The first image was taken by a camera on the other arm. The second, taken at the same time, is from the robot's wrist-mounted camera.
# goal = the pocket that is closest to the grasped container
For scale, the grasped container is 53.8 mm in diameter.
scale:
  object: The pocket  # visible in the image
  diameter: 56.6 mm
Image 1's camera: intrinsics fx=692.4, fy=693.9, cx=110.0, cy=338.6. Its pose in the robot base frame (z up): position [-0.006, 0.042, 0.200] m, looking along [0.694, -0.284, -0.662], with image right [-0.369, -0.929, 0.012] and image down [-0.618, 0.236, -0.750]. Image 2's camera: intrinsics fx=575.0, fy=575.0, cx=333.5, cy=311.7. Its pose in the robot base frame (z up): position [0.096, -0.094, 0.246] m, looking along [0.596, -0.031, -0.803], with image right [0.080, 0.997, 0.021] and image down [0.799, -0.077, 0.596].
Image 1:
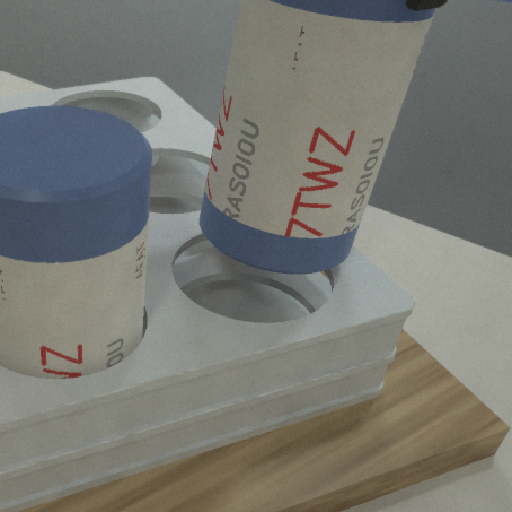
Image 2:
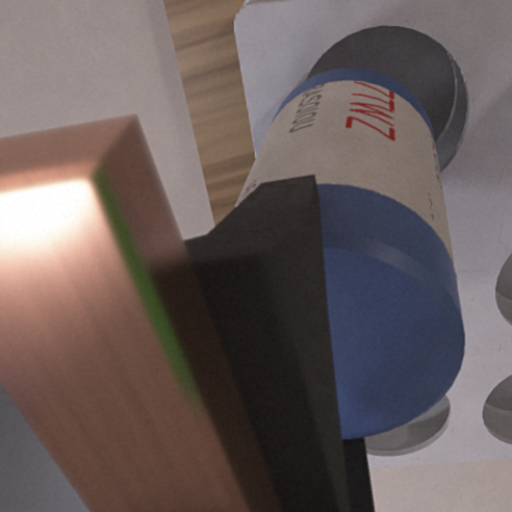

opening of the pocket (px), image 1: (251, 271)
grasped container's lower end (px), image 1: (272, 236)
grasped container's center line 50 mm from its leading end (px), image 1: (310, 95)
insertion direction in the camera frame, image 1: [-0.01, 0.75, 0.66]
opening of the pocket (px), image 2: (383, 119)
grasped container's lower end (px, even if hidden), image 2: (351, 151)
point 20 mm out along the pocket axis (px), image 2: (389, 141)
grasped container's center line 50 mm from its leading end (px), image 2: (341, 230)
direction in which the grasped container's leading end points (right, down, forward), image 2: [0.08, -0.62, 0.78]
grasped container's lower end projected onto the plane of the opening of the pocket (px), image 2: (350, 143)
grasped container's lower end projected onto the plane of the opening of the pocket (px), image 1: (269, 254)

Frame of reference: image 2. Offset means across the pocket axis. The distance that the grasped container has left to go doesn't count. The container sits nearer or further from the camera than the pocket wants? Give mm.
Further, 5.2 mm.

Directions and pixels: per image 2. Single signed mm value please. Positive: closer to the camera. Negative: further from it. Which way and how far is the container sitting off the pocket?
-5.2

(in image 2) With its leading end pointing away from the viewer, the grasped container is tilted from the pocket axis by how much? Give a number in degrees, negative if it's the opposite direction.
-0.8

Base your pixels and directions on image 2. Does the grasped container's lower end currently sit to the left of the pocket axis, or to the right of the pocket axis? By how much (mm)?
left, 12.2 mm

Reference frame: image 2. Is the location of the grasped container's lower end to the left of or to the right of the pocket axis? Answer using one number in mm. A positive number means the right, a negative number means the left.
-12.2

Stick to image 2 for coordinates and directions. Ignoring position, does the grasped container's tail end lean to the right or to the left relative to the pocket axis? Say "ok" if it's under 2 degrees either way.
left

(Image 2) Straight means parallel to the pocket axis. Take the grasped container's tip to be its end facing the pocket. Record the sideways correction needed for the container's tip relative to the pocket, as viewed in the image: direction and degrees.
Left, 5.8°
